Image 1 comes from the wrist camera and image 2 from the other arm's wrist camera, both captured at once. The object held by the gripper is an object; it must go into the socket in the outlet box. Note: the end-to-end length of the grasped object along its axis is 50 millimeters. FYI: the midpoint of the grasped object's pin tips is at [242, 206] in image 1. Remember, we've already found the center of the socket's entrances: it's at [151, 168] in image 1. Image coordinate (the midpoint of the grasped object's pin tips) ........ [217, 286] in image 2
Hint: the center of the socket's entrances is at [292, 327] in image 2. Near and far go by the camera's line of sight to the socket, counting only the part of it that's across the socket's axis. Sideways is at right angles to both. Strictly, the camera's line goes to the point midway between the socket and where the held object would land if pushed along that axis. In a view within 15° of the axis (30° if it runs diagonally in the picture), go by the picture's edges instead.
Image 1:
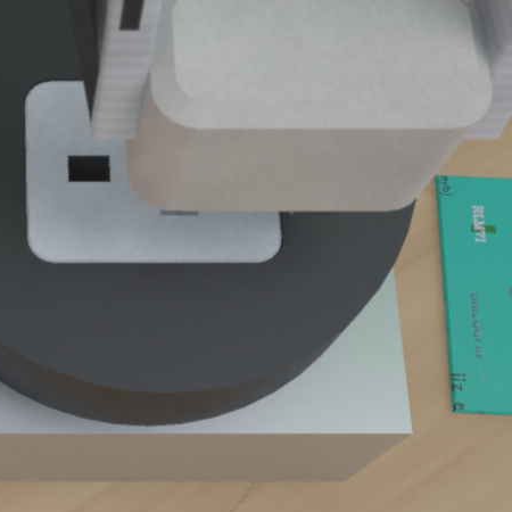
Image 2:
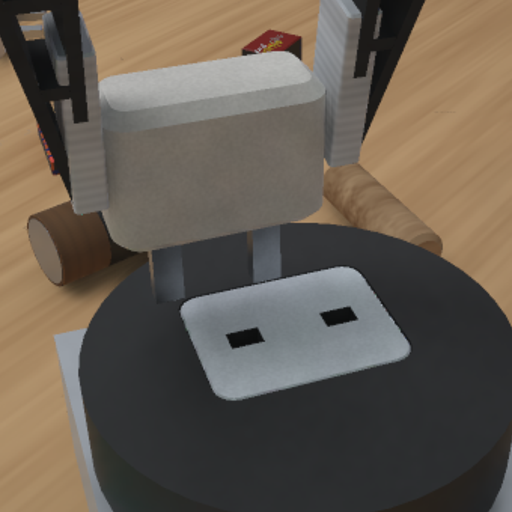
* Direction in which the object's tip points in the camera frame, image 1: [0.00, 0.31, 0.95]
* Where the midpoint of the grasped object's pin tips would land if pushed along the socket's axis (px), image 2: [218, 312]
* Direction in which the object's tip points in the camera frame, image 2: [0.01, 0.81, 0.58]
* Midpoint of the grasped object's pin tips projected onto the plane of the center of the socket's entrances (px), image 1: [233, 223]
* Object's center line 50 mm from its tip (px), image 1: [324, 46]
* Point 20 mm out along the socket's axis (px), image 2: [292, 253]
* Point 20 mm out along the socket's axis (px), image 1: [168, 113]
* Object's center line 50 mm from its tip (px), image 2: [206, 79]
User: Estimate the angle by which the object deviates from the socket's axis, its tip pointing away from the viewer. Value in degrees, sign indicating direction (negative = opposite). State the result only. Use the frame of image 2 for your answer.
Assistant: 0
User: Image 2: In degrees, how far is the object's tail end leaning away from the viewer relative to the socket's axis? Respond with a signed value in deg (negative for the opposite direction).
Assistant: 0
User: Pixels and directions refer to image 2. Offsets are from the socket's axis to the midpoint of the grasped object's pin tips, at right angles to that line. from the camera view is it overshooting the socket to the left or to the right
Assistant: to the left
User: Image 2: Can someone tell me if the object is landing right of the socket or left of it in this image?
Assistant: It's landing left of it.
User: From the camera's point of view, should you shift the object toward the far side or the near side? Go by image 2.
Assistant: The near side
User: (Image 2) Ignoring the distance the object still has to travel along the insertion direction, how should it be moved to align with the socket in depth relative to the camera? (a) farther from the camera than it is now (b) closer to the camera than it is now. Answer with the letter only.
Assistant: b
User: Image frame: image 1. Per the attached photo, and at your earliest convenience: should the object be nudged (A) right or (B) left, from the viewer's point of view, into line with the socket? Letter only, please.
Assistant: B
